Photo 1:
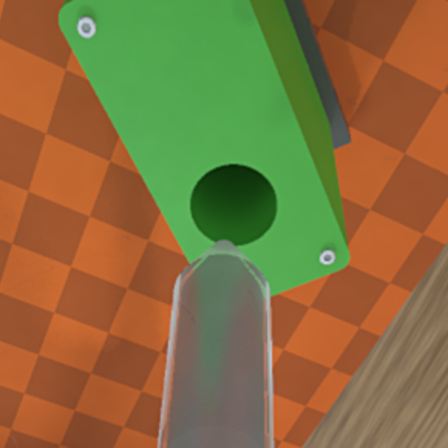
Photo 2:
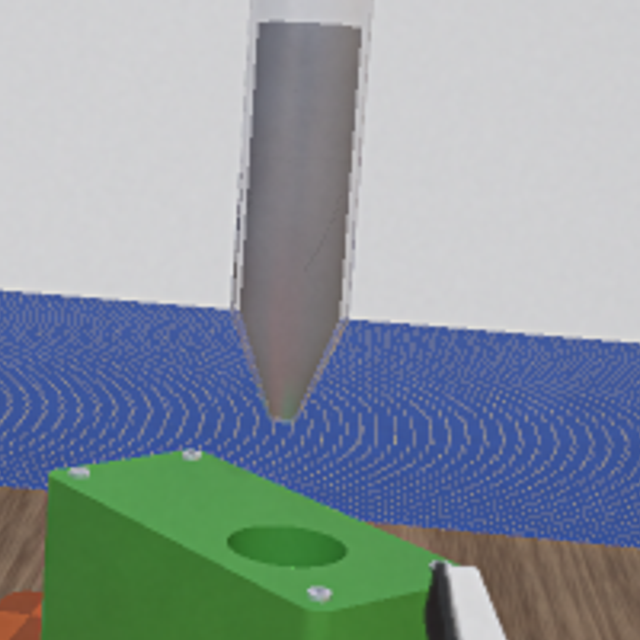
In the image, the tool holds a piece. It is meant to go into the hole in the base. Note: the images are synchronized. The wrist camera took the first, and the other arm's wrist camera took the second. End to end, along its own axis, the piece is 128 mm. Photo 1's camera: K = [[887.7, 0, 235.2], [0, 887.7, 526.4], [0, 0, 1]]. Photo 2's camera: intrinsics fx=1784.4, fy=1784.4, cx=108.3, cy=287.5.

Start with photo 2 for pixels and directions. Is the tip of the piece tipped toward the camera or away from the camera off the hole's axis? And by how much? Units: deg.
0°
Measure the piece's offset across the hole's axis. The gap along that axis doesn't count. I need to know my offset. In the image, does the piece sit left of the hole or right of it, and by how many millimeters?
Left of it, 2.6 mm
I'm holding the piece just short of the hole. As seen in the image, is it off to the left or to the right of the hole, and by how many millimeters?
To the left, 2.6 mm
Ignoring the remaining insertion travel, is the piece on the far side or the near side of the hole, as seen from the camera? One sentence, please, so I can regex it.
It is on the far side.
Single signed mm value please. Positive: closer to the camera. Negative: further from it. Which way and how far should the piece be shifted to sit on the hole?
1.0
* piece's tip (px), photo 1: (223,250)
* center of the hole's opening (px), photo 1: (233,206)
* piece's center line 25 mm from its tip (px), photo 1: (221,313)
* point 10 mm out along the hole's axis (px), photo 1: (233,227)
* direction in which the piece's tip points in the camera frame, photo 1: [0.01, -0.75, 0.67]
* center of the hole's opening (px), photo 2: (286,545)
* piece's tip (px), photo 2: (282,419)
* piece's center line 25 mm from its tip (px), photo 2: (291,284)
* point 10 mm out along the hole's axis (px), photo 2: (290,493)
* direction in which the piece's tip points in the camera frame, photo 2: [-0.05, 0.98, 0.21]
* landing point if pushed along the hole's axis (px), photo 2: (272,542)
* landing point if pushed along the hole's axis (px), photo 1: (225,200)
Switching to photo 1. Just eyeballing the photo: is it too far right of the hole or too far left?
It's too far left.
